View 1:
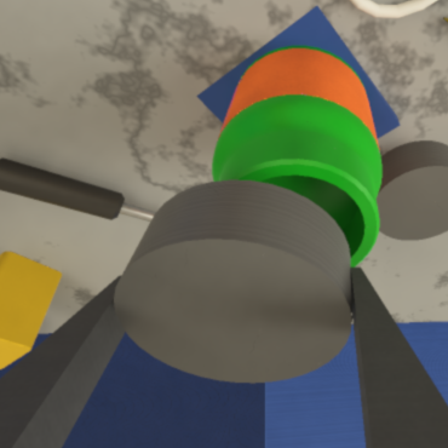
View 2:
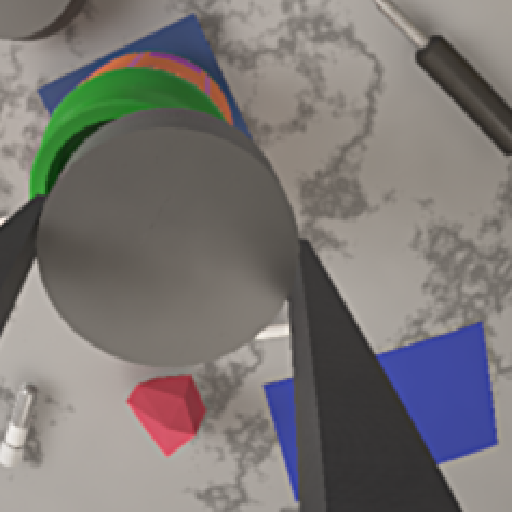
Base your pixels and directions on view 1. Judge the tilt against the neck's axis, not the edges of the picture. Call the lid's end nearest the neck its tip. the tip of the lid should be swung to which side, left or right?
left
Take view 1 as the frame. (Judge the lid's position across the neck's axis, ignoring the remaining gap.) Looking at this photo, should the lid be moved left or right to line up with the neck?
It should be moved right.
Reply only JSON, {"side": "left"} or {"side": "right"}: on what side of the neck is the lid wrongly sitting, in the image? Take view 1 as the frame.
{"side": "left"}
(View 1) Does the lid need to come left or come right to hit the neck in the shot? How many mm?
Right, 12 mm
